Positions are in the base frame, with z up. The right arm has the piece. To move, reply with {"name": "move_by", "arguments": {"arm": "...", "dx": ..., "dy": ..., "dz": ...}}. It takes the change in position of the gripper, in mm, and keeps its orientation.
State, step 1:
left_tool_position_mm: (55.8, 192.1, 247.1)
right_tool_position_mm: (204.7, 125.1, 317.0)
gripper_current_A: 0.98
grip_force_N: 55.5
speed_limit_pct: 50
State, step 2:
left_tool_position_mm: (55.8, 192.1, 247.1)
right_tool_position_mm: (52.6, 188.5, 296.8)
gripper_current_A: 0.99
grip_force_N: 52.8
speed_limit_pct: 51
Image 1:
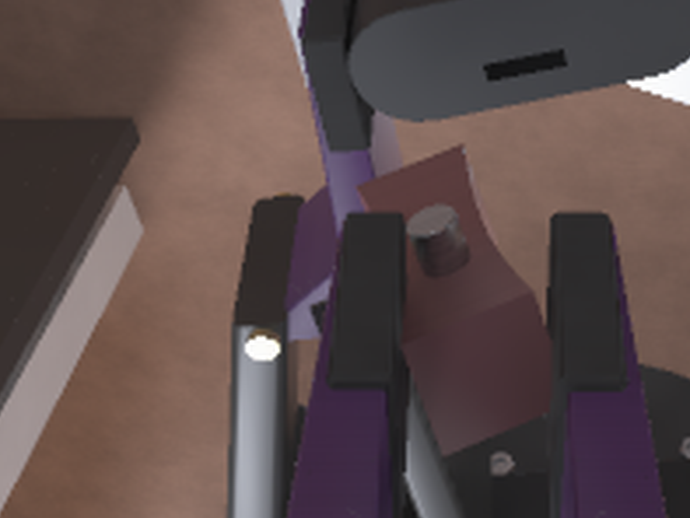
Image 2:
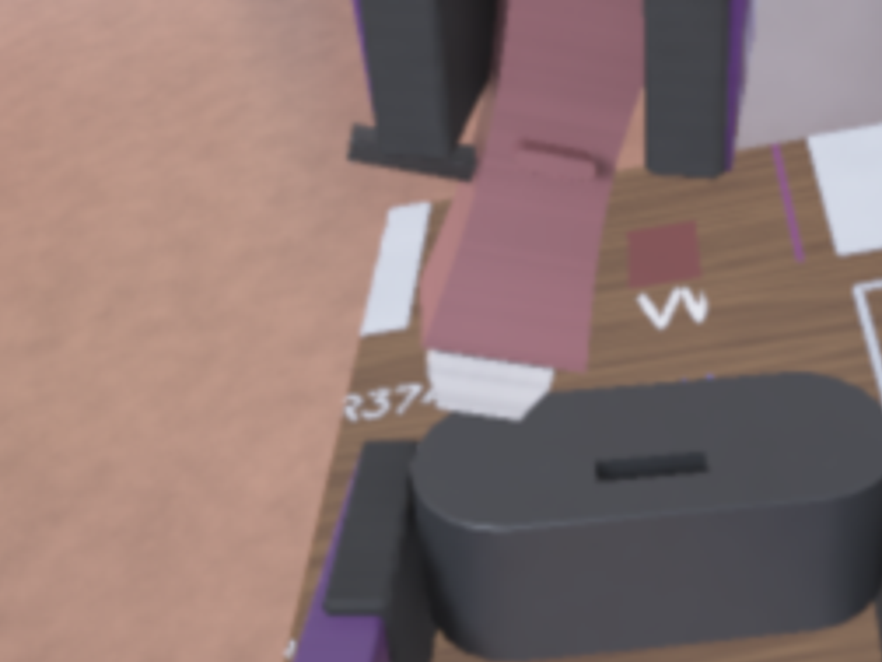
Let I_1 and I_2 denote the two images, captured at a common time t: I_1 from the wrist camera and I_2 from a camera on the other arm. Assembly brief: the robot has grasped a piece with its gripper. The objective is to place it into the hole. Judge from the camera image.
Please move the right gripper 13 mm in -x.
{"name": "move_by", "arguments": {"arm": "right", "dx": -13.0, "dy": 0.0, "dz": 0.0}}
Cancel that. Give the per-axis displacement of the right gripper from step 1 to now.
(-152.1, 63.4, -20.2)
